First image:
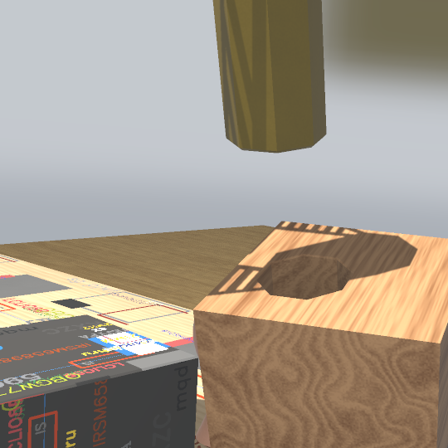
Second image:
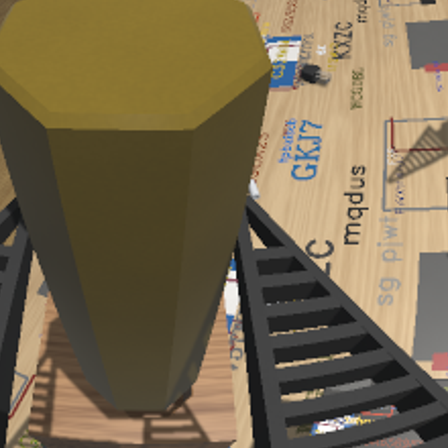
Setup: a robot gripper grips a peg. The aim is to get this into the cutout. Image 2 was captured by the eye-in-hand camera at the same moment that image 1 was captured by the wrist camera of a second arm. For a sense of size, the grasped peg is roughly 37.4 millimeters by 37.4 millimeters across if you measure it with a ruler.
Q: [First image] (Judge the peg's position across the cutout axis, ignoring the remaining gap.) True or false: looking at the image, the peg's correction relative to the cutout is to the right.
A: True
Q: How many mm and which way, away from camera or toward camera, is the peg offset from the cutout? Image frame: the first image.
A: 6.1 mm away from the camera.
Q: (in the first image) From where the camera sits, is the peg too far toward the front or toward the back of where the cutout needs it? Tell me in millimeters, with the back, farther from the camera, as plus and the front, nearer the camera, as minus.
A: +6.1 mm
